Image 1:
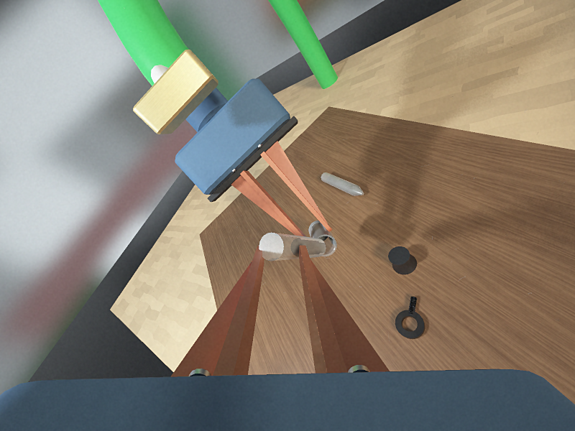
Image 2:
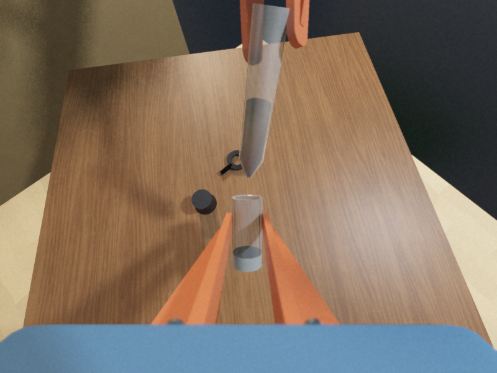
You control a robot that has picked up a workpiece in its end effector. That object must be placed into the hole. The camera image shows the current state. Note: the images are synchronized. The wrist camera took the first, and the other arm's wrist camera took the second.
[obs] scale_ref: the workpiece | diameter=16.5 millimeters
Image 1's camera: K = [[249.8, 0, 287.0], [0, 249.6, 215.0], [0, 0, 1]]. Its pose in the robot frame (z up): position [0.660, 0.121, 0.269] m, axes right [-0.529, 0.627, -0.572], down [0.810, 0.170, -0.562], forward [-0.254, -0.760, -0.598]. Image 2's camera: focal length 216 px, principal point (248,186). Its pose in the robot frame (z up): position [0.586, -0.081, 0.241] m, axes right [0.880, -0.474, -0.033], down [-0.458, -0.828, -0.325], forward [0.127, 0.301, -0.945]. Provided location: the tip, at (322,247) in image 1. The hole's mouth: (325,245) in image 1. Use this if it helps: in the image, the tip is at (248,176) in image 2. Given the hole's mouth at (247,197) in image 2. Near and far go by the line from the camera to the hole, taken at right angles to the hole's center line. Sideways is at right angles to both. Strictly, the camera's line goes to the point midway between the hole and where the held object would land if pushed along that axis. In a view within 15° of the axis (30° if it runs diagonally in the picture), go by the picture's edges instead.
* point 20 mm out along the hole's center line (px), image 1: (328,253)
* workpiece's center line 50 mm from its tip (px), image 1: (300,247)
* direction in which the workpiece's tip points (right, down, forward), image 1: [0.44, 0.12, 0.89]
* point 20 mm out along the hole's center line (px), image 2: (247,170)
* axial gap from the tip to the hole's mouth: 16.4 mm
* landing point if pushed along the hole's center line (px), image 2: (248,198)
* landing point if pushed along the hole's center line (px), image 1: (319,241)
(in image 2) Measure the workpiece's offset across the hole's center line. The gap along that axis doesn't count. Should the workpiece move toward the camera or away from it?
away
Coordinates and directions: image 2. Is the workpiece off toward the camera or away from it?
toward
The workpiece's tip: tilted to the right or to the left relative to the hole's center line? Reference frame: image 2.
left
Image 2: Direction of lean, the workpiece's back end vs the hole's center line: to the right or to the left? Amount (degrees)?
right, 6 degrees
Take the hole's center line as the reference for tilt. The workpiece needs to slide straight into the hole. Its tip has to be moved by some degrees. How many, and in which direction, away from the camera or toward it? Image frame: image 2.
33 degrees, toward the camera.
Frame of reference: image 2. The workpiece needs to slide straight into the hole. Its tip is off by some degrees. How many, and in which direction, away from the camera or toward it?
33 degrees, away from the camera.
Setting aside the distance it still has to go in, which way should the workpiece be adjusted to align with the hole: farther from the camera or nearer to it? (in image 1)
Farther
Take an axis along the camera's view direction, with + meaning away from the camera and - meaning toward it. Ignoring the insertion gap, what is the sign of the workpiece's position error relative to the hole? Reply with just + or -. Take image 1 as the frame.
-
